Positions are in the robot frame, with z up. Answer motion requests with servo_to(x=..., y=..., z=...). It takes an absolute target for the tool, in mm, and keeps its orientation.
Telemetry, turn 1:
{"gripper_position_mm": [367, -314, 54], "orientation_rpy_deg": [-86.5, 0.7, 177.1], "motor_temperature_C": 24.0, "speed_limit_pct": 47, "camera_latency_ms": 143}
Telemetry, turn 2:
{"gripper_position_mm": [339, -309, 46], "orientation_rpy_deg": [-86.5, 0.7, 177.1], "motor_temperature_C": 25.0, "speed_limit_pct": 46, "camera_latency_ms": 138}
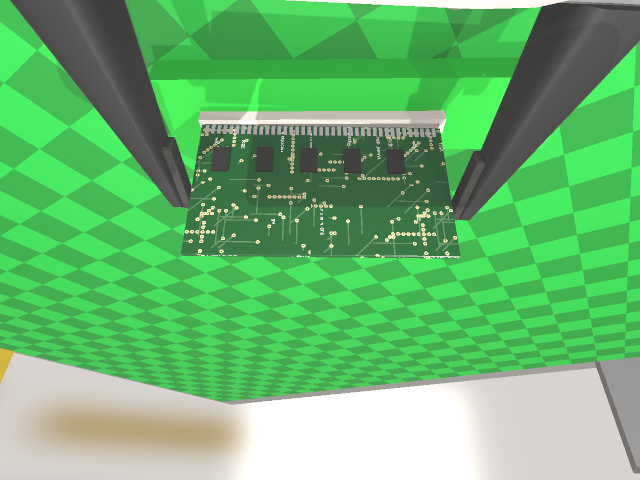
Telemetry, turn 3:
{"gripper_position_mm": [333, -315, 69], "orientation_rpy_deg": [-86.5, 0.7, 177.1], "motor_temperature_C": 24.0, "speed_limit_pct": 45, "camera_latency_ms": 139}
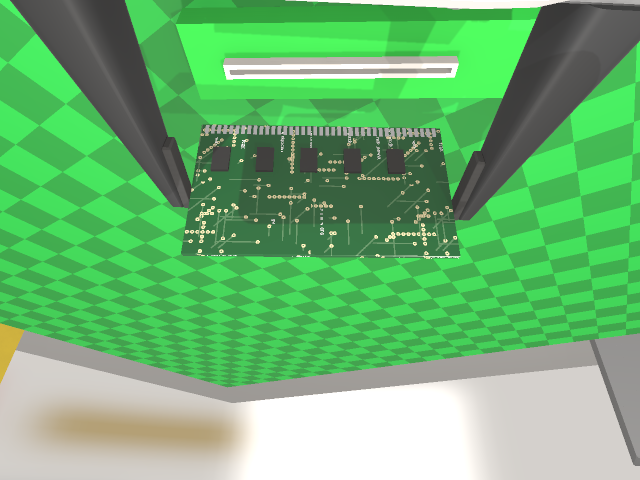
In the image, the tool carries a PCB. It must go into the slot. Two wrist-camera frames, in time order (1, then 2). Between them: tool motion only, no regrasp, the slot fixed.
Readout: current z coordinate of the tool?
69
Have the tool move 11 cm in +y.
servo_to(x=333, y=-205, z=69)
